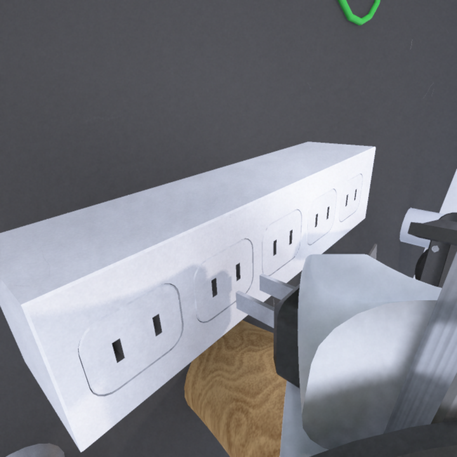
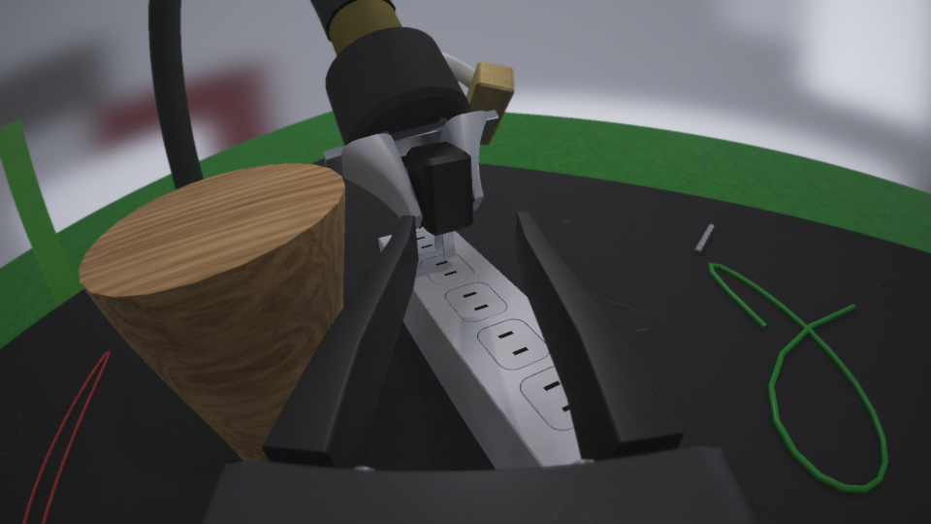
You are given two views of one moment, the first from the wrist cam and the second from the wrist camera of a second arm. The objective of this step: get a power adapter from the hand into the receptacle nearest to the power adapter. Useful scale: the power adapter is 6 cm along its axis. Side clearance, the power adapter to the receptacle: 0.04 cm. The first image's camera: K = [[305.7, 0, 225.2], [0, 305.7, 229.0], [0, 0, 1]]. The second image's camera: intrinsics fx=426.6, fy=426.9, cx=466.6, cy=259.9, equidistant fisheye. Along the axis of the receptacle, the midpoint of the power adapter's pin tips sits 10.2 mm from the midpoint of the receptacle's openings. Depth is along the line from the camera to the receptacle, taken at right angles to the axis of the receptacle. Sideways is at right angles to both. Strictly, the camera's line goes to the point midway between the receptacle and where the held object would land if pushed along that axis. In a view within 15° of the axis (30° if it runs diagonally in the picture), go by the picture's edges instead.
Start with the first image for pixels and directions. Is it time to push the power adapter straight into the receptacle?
Yes. It's lined up and straight, so slide it straight in.
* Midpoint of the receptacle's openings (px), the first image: [226, 279]
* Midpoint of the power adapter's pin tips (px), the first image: [248, 289]
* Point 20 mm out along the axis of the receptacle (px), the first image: [272, 301]
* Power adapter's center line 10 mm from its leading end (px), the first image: [273, 301]
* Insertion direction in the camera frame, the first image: [-0.73, -0.25, 0.63]
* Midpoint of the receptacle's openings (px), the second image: [446, 268]
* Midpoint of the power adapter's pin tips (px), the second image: [444, 252]
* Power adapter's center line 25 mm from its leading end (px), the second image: [441, 211]
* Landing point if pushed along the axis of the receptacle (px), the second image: [446, 268]
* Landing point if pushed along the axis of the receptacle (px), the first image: [226, 279]
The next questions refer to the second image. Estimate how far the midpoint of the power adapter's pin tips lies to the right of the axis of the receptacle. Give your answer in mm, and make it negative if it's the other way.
0
